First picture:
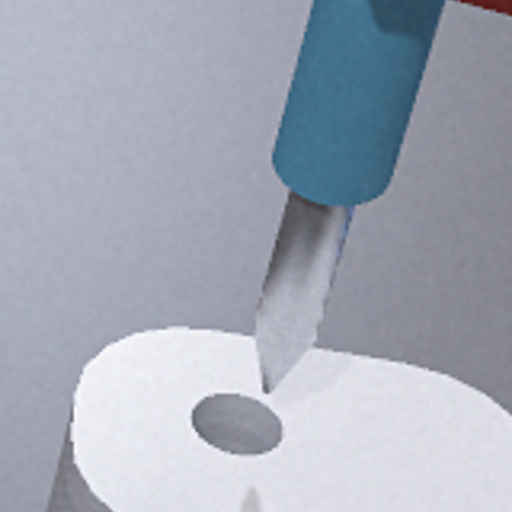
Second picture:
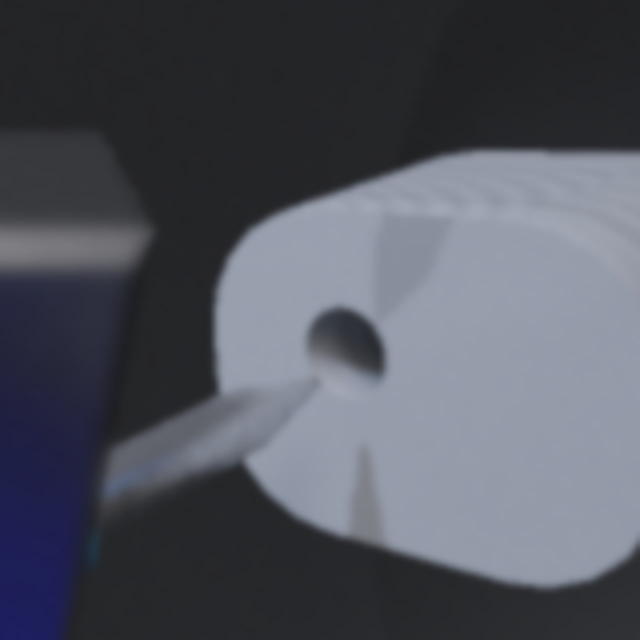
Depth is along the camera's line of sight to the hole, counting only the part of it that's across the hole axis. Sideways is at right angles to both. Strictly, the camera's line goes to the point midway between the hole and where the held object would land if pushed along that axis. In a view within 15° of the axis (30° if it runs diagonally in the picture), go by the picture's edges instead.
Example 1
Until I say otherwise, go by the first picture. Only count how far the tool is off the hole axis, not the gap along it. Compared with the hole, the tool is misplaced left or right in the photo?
Right
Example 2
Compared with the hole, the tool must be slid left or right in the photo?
Left
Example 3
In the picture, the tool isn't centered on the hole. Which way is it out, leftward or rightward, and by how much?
Rightward, 1.7 mm
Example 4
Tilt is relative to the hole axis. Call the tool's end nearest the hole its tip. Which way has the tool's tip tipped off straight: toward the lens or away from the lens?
Away from the lens, by 5°.
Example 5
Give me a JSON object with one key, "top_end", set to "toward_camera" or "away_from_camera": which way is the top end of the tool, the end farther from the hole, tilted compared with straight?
{"top_end": "toward_camera"}
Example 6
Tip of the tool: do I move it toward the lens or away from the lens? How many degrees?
Toward the lens, 5°
